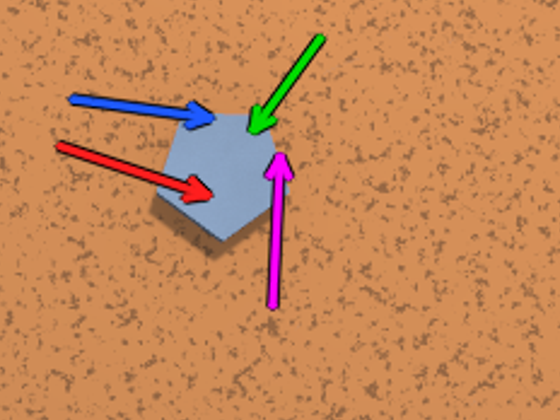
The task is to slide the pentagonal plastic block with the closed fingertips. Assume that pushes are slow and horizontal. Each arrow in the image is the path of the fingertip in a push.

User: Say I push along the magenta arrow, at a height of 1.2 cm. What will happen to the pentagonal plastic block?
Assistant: It slides, and turns counterclockwise by about 35° (seen from above).

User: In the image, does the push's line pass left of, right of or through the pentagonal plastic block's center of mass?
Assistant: Right of it

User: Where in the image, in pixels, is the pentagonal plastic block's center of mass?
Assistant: (222, 172)
